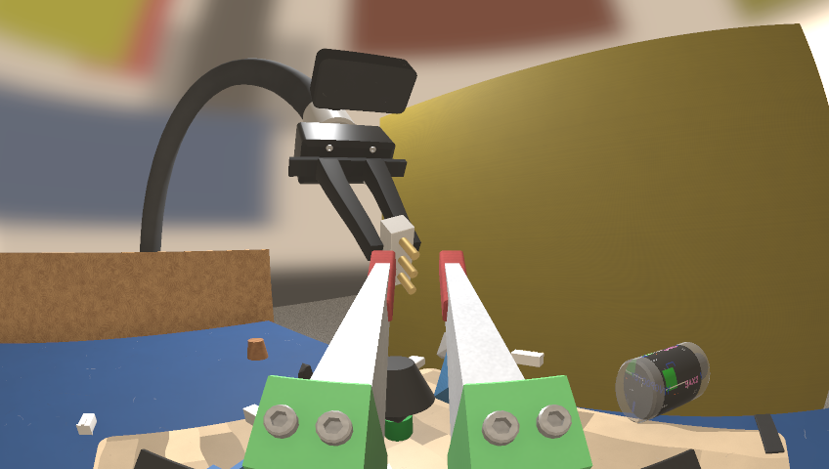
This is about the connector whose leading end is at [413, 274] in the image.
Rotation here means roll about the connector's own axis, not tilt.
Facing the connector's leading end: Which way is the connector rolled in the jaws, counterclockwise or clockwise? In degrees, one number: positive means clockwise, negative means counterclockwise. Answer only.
-9.5
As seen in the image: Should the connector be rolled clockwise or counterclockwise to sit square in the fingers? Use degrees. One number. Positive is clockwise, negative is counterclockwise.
+9.5
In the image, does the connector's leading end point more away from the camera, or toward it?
toward
